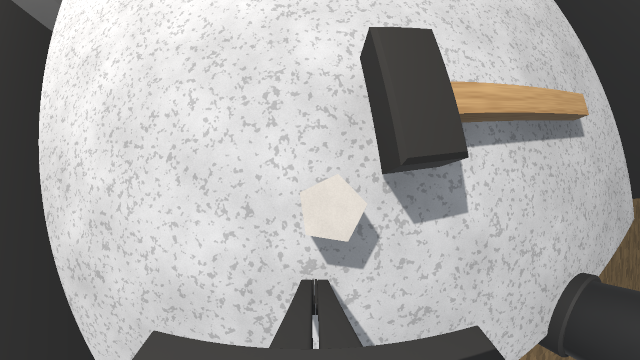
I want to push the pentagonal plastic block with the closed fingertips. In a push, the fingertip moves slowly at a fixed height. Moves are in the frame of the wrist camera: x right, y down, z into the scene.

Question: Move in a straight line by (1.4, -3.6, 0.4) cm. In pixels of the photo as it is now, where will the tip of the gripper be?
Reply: (338, 224)

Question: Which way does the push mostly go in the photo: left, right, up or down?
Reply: up

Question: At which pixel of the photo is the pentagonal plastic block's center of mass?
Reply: (330, 209)

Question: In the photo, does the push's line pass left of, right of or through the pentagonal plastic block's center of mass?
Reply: Right of it

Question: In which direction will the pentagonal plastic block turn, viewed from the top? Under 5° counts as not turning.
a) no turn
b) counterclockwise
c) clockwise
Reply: b
